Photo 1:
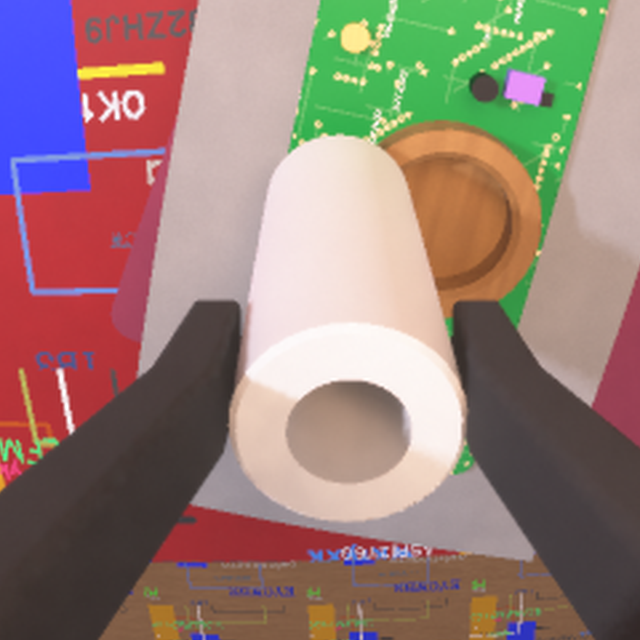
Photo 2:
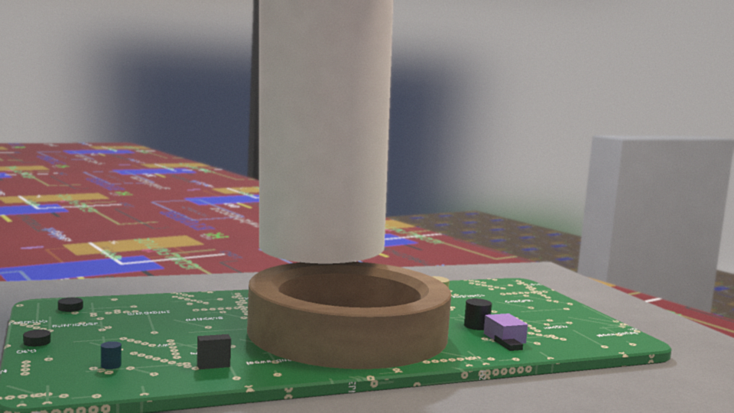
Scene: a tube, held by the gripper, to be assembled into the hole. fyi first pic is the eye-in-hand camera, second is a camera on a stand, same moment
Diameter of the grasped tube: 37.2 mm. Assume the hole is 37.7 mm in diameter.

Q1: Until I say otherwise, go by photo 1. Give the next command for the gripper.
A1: Tilt the tube's tail end 3° toward the camera, pivoting on its tip. Move the tube 26.7 mm right and 12.3 mm away from the camera. Then push it straight in.
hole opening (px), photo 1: [444, 227]
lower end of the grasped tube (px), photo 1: [338, 204]
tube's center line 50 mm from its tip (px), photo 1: [342, 283]
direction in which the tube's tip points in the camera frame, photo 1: [-0.02, -0.34, 0.94]
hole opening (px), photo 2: [350, 284]
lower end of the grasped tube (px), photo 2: [322, 245]
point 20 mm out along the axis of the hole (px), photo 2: [354, 209]
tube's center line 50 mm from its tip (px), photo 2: [325, 76]
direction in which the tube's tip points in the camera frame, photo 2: [-0.03, 0.98, 0.22]
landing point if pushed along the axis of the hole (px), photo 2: [321, 258]
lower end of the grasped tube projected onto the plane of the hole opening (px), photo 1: [338, 200]
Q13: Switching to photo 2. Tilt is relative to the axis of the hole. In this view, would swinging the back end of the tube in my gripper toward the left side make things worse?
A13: Yes
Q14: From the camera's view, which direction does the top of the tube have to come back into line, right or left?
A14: Right
